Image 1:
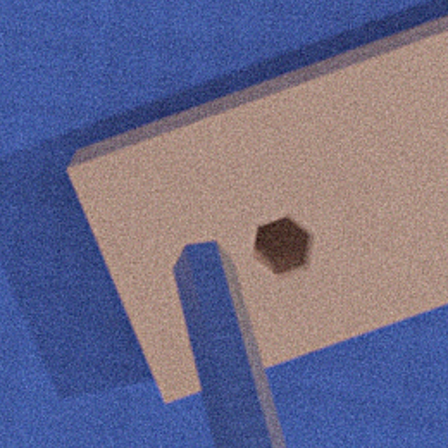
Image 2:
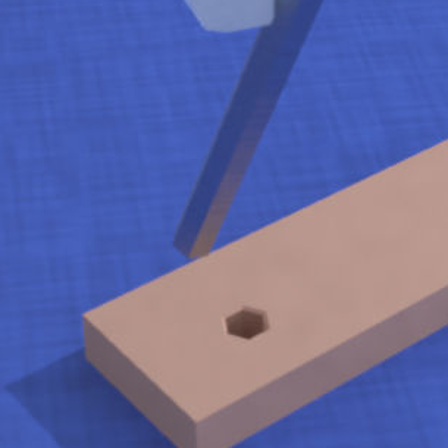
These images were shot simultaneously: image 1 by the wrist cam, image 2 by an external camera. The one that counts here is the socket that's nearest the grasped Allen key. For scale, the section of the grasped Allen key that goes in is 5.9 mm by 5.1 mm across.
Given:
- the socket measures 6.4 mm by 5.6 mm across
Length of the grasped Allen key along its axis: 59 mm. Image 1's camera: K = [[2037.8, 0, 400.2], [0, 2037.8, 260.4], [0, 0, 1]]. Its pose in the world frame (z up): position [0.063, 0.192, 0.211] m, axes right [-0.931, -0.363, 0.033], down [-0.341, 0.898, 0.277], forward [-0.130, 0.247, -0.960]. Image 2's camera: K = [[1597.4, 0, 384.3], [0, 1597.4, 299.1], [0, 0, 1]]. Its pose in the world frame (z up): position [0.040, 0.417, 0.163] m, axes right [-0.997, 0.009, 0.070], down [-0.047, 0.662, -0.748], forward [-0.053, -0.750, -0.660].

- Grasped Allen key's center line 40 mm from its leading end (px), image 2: [277, 45]
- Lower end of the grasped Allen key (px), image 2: [191, 243]
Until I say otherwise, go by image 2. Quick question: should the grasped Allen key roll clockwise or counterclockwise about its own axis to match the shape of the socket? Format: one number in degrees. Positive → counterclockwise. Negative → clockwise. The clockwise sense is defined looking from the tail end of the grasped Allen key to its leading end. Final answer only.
+15.7
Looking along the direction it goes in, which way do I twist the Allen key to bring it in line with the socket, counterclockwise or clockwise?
Twist it 15.7° counterclockwise.
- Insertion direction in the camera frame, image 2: [-0.07, 0.75, 0.66]
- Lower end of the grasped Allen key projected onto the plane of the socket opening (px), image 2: [192, 320]
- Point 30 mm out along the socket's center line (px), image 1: [273, 338]
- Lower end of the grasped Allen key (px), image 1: [202, 262]
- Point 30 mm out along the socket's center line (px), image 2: [248, 152]
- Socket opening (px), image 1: [281, 247]
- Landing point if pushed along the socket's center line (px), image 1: [210, 224]
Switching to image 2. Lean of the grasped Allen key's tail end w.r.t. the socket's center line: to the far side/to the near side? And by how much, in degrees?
Near side, 12.9°
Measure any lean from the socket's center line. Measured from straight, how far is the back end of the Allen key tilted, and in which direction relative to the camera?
12.9°, toward the camera
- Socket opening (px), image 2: [245, 322]
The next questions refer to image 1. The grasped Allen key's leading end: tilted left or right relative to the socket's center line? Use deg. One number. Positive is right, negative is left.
-13.4
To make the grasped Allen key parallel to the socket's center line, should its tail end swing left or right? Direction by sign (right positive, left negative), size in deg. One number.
-13.4
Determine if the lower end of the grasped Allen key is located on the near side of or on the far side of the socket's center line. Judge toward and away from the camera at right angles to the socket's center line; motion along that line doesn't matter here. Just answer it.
Near side
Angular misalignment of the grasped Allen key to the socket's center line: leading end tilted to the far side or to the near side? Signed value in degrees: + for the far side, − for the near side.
-14.9
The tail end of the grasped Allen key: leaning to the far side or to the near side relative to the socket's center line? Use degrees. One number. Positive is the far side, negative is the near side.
+14.9
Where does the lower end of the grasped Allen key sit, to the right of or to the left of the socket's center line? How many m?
Left, 0.007 m
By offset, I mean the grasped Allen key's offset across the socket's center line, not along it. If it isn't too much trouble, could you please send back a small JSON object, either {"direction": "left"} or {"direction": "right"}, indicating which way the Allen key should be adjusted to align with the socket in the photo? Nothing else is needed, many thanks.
{"direction": "right"}
